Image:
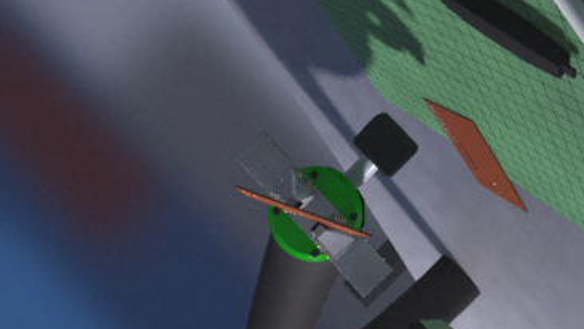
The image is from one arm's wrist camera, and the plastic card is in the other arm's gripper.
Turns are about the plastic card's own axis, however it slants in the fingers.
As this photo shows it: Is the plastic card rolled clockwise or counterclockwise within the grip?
Counterclockwise
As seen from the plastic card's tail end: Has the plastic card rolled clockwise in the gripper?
Yes
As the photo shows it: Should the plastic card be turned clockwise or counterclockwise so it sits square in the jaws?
Clockwise
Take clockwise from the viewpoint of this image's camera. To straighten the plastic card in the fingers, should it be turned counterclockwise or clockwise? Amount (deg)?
26.8° clockwise
